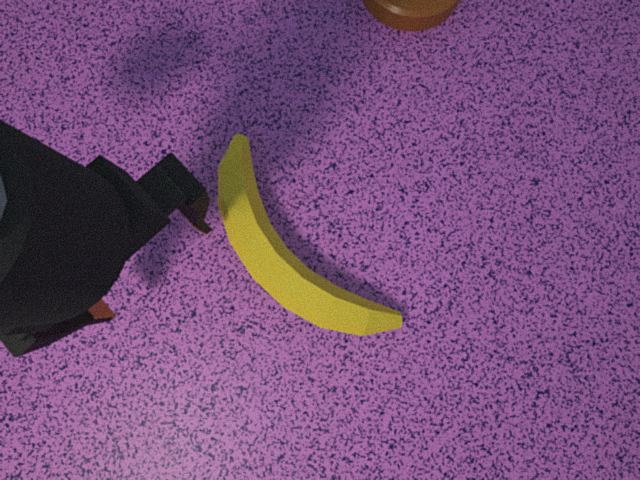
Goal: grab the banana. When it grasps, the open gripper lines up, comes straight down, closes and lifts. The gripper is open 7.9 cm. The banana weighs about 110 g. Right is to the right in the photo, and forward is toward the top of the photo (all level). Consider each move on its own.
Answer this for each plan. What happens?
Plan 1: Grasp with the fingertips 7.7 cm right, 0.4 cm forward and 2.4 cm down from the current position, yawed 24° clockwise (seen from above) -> It's held firmly, and lifts cleanly.
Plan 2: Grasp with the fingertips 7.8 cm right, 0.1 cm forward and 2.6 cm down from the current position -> It's held firmly, and lifts cleanly.
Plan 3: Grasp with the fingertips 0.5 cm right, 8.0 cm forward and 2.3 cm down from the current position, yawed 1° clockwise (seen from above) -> The fingers miss it, and close on air.
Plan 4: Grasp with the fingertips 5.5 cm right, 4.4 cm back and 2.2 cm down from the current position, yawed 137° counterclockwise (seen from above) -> A finger hits the banana on the way in.
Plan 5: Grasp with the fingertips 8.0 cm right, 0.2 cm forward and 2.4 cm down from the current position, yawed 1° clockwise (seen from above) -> It's held firmly, and lifts cleanly.
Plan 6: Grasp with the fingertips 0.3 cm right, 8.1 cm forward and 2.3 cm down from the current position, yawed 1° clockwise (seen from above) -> The fingers miss it, and close on air.
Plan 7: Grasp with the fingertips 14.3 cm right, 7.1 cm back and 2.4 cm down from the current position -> A finger hits the banana on the way in.
